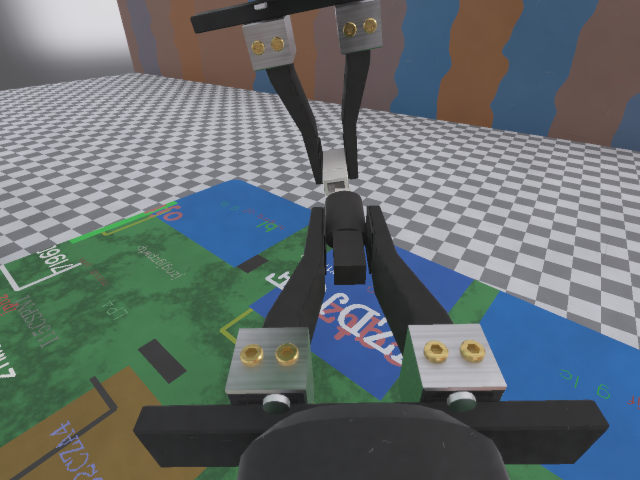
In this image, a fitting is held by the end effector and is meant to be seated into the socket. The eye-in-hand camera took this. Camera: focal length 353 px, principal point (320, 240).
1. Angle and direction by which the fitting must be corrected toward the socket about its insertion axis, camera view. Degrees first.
7° counterclockwise
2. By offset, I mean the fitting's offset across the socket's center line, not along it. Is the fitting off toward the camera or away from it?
toward
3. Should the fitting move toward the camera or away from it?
away
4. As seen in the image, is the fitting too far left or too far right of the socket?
Too far right
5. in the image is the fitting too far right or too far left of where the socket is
too far right
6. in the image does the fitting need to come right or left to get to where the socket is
left
